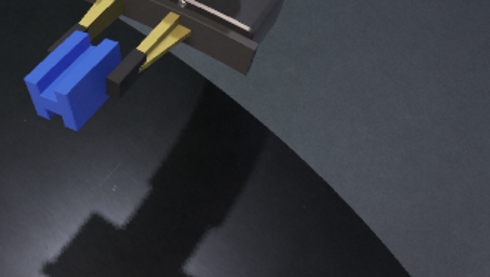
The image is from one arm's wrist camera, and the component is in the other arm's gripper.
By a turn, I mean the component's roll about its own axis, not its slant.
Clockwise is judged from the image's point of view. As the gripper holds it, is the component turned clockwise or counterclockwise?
counterclockwise

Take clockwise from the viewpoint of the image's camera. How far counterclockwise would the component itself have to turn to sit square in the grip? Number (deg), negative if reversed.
-9.9

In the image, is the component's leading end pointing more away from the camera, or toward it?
toward
